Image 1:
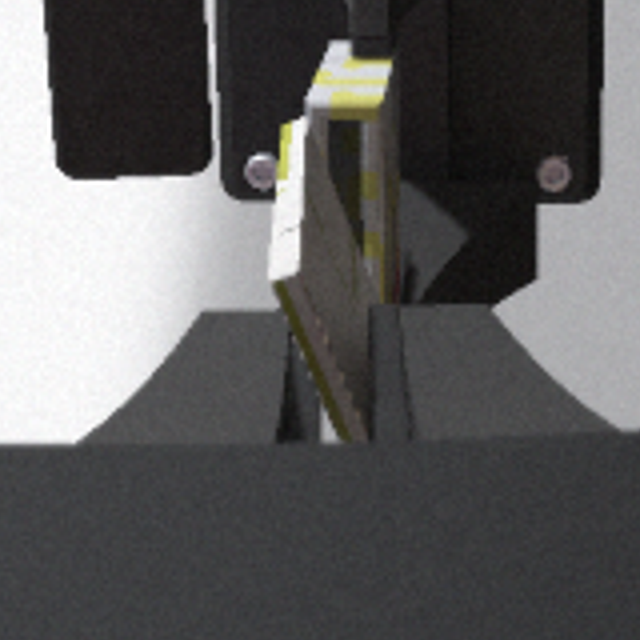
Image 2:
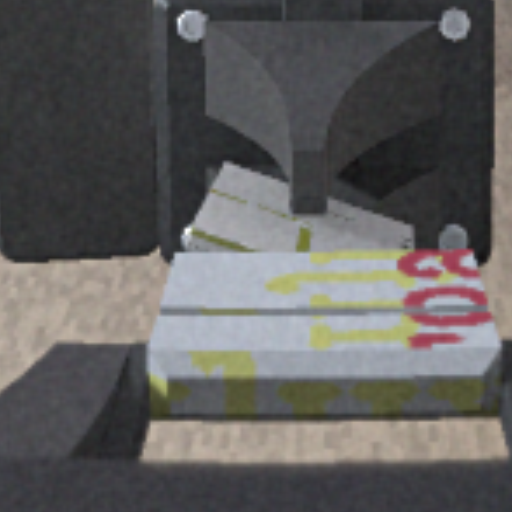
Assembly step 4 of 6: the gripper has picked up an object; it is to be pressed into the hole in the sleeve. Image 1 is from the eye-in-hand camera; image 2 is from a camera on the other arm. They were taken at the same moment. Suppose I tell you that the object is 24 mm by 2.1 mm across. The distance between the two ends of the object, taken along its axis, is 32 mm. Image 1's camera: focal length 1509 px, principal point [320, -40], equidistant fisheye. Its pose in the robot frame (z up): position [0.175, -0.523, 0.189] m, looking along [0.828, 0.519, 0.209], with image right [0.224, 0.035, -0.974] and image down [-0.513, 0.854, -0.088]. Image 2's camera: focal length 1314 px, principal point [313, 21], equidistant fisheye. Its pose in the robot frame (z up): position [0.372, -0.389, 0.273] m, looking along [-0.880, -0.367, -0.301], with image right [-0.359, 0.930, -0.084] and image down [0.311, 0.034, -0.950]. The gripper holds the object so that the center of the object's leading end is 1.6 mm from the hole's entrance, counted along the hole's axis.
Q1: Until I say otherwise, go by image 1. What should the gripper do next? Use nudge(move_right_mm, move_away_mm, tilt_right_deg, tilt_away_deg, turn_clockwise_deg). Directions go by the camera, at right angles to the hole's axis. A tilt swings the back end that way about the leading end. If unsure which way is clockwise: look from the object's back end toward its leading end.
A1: nudge(0.5, 1.8, -6, 0, 19)
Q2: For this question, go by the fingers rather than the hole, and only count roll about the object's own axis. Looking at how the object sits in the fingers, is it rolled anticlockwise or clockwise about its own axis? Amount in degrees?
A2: anticlockwise, 19 degrees
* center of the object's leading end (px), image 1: [344, 244]
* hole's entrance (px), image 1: [346, 258]
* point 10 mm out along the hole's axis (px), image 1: [335, 302]
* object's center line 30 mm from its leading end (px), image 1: [348, 413]
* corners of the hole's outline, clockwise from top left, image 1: [326, 122], [360, 122], [365, 385], [333, 384]
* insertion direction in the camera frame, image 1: [0.11, -0.18, 0.98]
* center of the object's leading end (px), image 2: [304, 275]
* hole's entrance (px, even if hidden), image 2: [323, 281]
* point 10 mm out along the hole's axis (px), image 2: [323, 245]
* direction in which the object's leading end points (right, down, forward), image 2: [-0.04, 0.09, -1.00]
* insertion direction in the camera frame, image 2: [0.00, 0.19, -0.98]
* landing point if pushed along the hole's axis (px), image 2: [304, 282]
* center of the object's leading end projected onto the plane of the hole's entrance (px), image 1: [346, 237]
